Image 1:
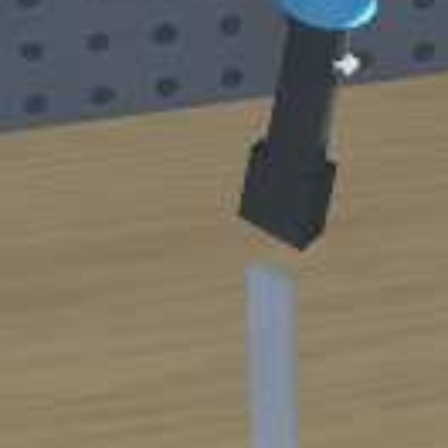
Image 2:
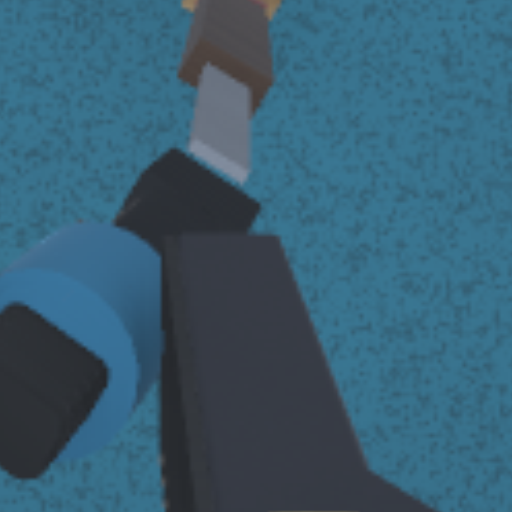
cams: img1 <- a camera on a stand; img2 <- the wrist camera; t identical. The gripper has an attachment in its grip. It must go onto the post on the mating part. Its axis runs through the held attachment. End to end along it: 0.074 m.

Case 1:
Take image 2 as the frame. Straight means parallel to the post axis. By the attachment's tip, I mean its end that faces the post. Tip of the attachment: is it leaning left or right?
Right.

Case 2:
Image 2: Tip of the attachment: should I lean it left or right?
Left.

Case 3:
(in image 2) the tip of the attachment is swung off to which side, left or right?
right

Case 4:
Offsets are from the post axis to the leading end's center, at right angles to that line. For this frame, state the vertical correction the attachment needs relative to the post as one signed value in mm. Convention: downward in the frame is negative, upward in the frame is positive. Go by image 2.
+2.8 mm

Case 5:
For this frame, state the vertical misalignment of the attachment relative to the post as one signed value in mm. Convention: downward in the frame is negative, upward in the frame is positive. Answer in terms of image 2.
-2.8 mm

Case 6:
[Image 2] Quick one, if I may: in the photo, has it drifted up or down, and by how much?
Down, 2.8 mm

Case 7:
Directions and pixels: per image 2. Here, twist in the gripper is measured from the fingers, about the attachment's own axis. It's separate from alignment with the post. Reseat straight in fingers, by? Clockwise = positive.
-30.7°

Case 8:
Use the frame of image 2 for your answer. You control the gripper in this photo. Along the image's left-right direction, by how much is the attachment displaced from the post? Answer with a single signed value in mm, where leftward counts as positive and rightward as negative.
+1.6 mm

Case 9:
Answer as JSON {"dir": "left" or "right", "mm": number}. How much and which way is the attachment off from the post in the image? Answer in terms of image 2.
{"dir": "left", "mm": 1.6}

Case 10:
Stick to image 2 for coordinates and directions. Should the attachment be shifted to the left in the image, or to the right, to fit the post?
It should be shifted to the right.
